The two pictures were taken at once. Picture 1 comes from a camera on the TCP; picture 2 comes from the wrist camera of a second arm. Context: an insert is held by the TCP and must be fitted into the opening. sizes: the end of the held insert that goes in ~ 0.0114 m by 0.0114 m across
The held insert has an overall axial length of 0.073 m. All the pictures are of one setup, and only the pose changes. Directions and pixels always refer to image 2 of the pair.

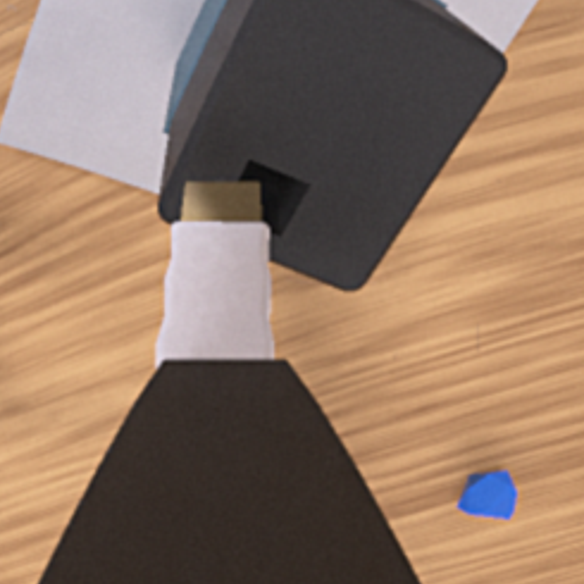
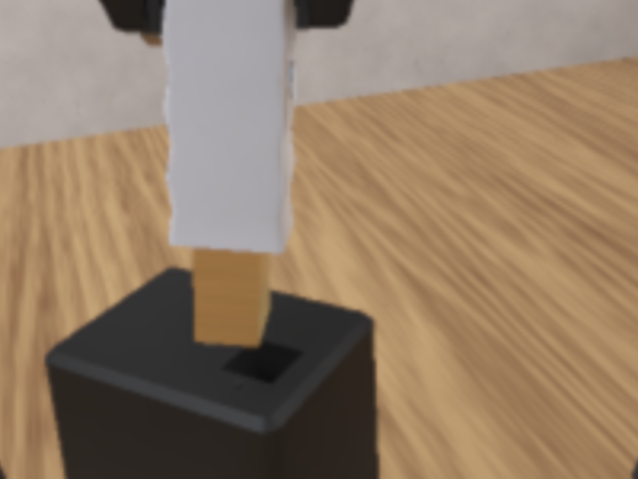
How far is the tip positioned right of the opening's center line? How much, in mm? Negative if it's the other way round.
-5.0
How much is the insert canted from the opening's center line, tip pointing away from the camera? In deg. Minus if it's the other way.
2.5
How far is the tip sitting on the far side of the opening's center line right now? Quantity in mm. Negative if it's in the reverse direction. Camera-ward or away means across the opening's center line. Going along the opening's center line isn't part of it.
-6.7
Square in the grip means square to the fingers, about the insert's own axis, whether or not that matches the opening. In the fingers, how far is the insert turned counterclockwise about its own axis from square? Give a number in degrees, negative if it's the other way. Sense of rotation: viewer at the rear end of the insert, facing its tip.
-0.1
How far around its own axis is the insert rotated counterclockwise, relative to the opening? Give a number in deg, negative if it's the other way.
23.4
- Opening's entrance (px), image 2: (263,360)

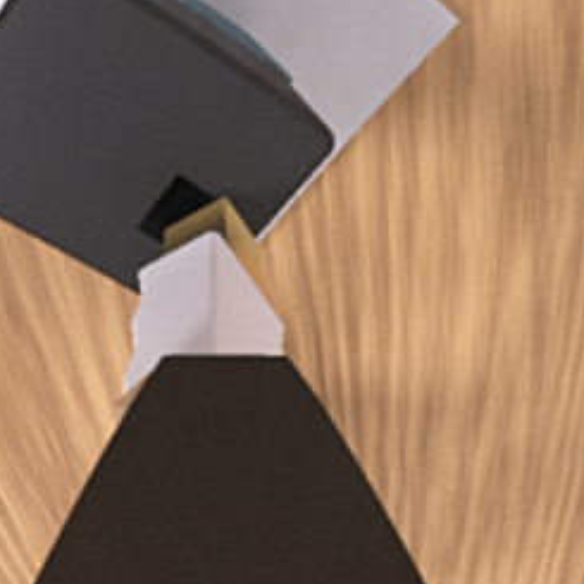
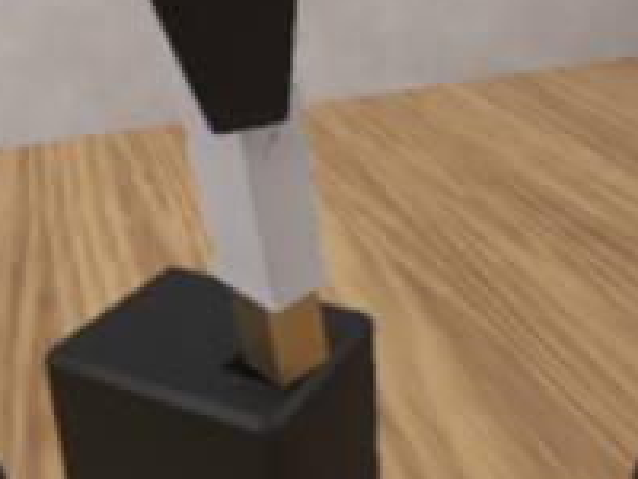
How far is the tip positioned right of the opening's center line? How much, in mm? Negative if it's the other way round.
4.6
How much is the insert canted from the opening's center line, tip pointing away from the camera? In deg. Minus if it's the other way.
4.5
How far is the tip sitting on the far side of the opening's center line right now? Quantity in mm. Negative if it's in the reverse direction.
-2.9
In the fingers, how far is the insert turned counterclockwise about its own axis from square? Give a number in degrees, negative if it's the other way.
31.9
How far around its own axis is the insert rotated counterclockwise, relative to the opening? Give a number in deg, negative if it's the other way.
-20.5
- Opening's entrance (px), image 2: (263,360)

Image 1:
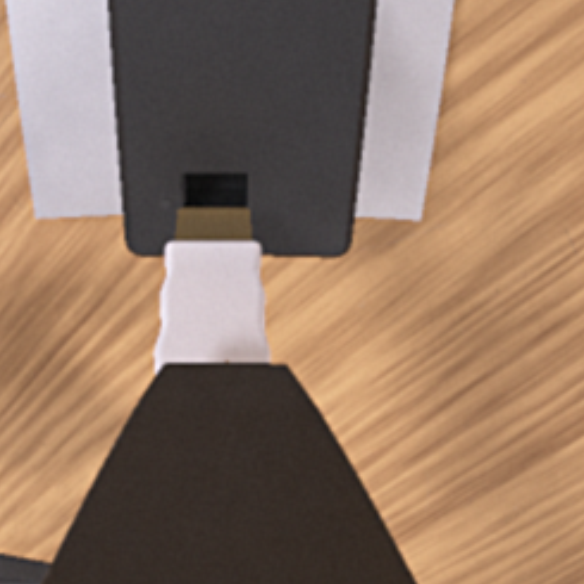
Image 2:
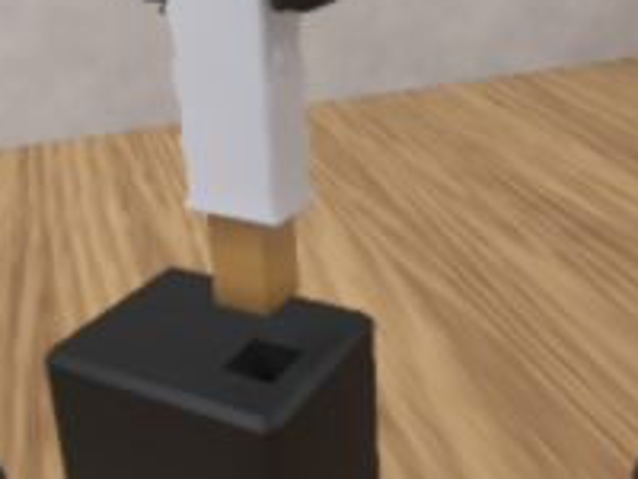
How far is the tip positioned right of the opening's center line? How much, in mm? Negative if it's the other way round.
0.0
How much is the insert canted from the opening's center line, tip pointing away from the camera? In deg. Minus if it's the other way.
0.0
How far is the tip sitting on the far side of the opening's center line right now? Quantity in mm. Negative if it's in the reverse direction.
0.0
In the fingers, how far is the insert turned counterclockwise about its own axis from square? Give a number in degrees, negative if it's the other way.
0.0
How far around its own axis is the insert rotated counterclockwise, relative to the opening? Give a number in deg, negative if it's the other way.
0.0
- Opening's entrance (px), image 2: (263,360)

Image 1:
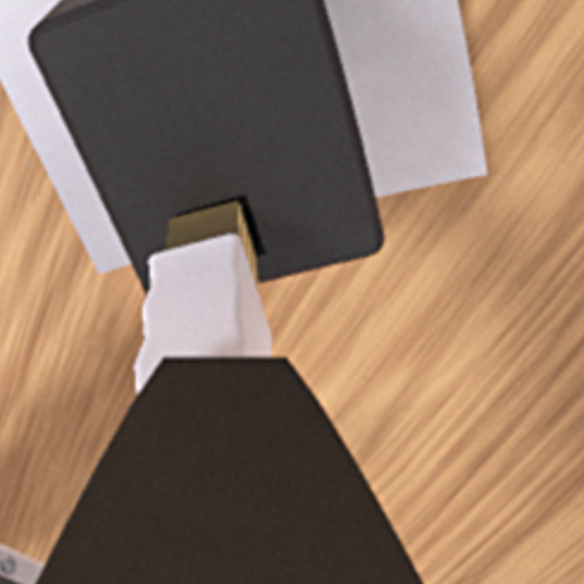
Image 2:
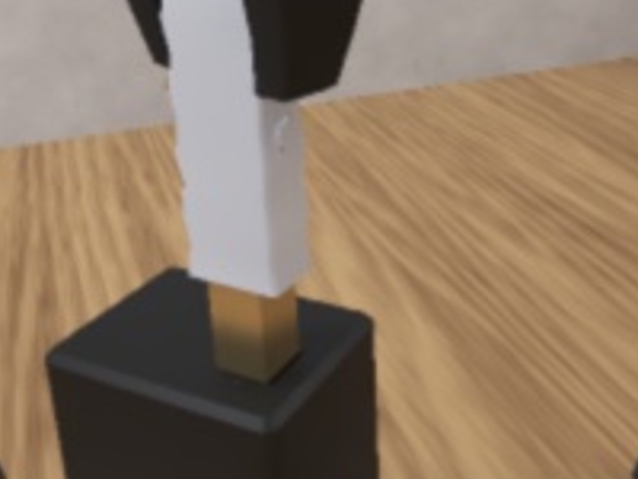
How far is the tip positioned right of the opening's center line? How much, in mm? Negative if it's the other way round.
-0.9
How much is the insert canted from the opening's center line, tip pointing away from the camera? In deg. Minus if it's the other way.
0.0
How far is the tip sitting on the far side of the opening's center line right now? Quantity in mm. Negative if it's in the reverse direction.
-1.1
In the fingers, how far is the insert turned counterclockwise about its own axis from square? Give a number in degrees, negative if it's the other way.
16.7
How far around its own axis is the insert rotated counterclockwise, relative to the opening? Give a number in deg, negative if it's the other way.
-1.5
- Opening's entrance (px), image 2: (263,360)

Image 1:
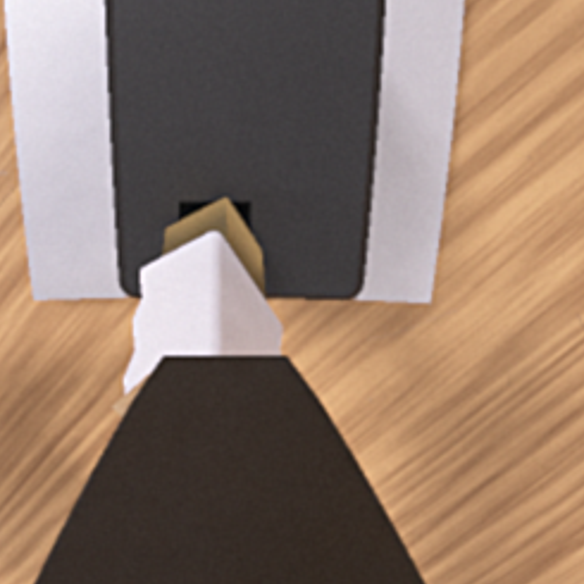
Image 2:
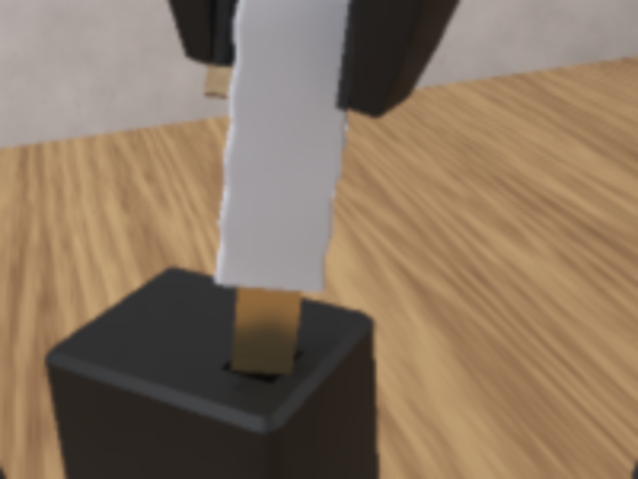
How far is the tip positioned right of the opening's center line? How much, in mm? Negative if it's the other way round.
-0.1
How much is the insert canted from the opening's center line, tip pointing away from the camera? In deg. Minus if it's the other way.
5.6
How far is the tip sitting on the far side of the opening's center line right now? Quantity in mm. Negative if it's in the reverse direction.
-0.2
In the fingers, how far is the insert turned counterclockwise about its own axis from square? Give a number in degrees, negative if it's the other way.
30.7
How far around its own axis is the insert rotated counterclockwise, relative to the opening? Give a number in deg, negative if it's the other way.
30.7
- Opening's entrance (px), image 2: (263,360)

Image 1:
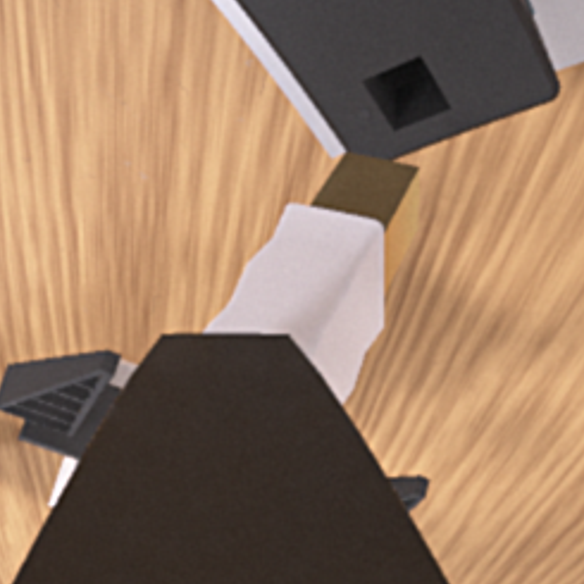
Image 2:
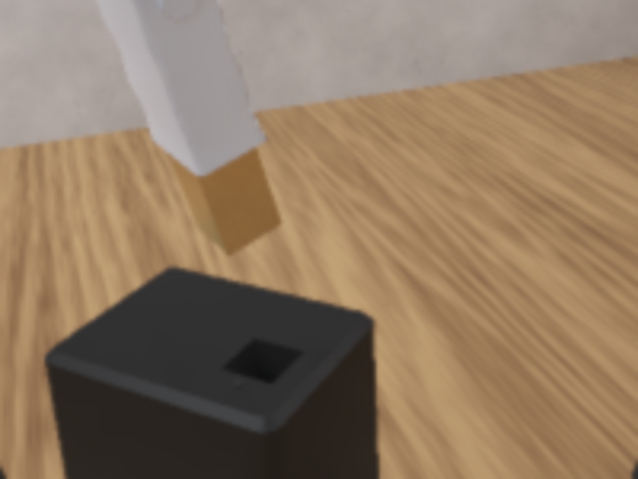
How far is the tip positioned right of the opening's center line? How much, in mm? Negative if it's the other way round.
-2.1
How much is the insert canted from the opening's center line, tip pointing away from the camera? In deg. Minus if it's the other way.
10.5
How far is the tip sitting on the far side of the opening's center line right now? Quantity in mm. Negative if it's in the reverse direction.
-3.1
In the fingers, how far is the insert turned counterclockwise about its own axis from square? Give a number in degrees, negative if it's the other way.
3.3
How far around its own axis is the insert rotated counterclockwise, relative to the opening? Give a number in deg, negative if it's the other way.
-28.6
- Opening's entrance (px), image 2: (263,360)
